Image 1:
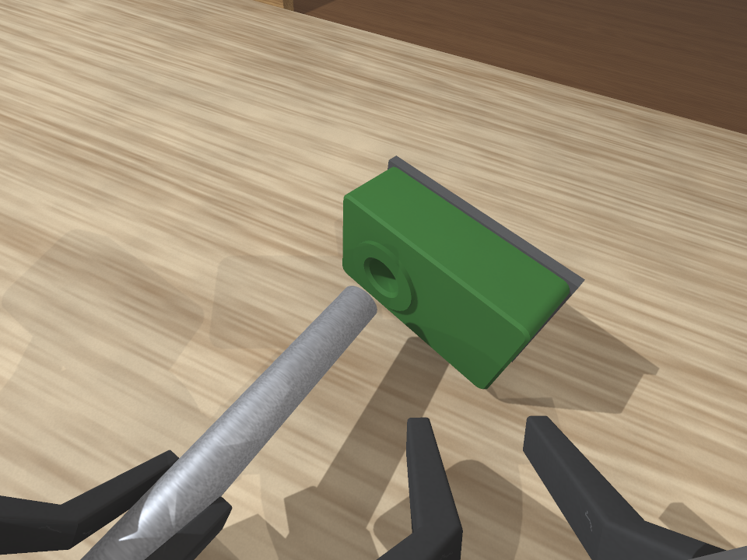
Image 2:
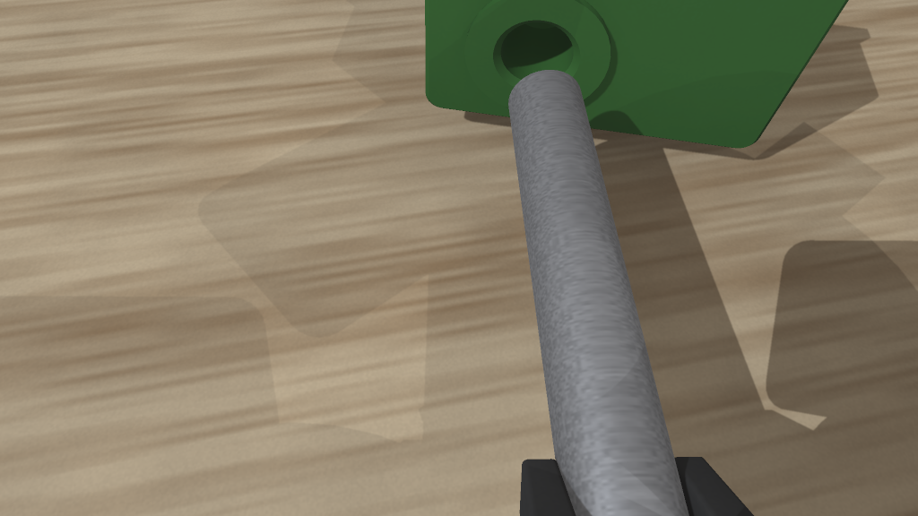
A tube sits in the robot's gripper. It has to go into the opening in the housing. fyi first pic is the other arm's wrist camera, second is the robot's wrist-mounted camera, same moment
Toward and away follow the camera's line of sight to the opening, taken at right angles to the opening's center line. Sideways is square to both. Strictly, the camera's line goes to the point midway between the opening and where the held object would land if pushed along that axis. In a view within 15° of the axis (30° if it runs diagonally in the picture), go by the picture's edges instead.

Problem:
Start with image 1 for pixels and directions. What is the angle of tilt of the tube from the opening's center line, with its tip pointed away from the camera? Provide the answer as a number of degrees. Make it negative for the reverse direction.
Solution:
+8

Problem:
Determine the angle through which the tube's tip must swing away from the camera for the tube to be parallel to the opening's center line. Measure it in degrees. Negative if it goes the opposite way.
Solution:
-8

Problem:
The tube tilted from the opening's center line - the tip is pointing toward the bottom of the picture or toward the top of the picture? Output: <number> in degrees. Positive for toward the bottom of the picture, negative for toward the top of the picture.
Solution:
-8

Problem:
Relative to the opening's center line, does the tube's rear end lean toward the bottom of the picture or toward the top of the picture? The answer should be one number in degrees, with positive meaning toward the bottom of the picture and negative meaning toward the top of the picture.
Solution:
+8

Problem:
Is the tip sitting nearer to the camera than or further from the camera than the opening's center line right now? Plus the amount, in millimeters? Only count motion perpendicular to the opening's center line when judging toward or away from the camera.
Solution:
nearer, 1.8 mm

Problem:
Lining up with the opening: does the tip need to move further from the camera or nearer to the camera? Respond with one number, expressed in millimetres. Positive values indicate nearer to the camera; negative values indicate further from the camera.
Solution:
-1.8
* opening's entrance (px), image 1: (380, 278)
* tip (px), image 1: (360, 301)
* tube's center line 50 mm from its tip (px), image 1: (273, 396)
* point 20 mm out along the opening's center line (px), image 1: (346, 304)
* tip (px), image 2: (544, 100)
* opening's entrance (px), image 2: (536, 58)
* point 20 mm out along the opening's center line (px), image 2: (529, 116)
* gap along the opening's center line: 15.0 mm
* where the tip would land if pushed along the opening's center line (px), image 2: (549, 57)
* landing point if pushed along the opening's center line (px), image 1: (385, 281)

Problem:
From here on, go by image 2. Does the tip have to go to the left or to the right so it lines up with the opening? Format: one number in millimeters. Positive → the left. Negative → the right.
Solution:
+3.0

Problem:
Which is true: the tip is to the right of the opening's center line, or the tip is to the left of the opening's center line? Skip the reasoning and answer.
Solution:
right

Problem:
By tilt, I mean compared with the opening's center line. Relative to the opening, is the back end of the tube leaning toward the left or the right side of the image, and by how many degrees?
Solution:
Toward the right side, 11 degrees
